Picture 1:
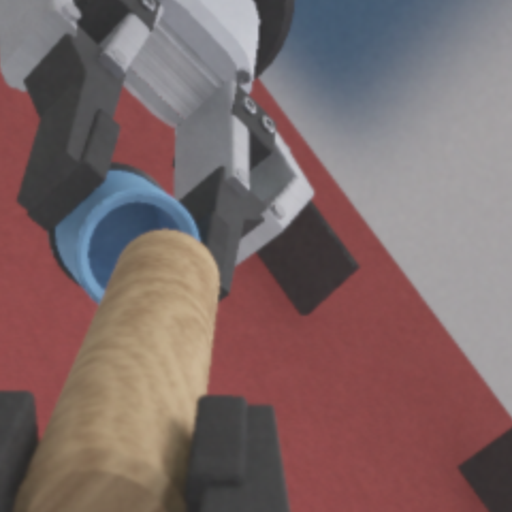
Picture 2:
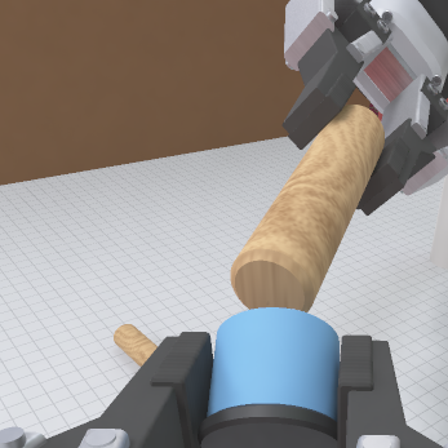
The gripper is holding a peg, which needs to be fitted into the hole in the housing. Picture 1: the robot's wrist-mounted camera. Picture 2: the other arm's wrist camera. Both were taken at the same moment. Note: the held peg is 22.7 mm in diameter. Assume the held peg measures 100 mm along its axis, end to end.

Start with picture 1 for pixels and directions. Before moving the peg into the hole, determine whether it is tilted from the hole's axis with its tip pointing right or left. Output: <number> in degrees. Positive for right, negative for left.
22
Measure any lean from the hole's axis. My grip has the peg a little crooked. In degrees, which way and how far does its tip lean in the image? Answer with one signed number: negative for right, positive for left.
-22°
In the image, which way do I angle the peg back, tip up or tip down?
Tip down
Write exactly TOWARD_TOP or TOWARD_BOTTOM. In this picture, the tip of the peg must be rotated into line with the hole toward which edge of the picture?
TOWARD_BOTTOM
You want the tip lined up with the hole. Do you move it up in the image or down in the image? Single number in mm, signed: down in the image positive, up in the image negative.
-1.8
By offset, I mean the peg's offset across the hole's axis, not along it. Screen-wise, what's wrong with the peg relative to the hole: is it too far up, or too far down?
It's too far down on the screen.
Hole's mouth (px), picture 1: [139, 255]
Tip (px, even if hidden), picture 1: [167, 278]
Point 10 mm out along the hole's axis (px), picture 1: [151, 266]
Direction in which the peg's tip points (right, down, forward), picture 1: [0.04, -0.51, 0.86]
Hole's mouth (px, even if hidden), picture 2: [278, 341]
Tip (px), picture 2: [269, 291]
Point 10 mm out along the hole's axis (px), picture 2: [280, 307]
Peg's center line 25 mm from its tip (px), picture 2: [298, 239]
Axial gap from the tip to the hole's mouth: 14.6 mm
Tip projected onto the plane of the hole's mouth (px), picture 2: [266, 340]
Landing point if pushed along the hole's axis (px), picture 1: [149, 262]
